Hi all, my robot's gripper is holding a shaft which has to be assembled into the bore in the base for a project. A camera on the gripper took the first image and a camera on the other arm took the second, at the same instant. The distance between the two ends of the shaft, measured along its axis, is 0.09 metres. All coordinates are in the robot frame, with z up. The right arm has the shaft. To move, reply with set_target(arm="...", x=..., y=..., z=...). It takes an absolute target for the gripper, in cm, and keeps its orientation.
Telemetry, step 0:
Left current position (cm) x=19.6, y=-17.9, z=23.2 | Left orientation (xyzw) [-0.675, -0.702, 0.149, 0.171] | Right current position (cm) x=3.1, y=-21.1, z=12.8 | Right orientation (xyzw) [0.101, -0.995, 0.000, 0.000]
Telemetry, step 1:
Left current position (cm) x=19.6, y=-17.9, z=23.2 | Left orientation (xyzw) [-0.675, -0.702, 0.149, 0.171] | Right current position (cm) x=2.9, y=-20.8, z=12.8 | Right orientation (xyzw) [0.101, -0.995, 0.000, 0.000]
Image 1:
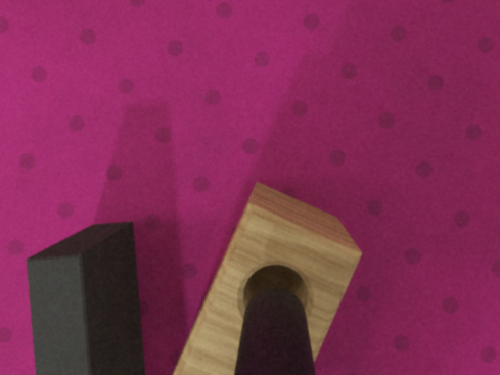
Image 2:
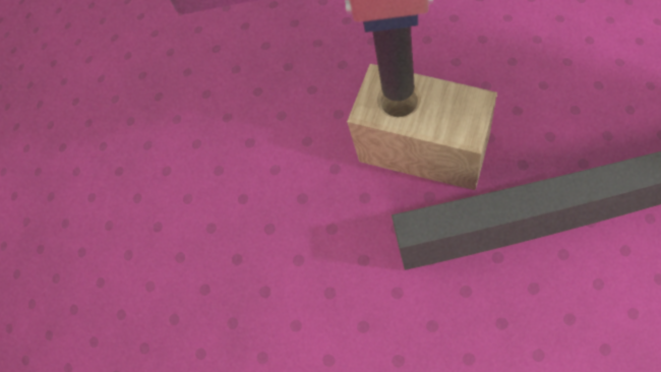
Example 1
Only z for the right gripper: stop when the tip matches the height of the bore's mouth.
set_target(arm="right", x=2.9, y=-20.8, z=11.9)

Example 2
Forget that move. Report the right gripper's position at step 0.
x=3.1, y=-21.1, z=12.8

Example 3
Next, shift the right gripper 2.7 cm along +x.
set_target(arm="right", x=5.6, y=-20.8, z=12.8)

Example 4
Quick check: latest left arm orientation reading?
[-0.675, -0.702, 0.149, 0.171]
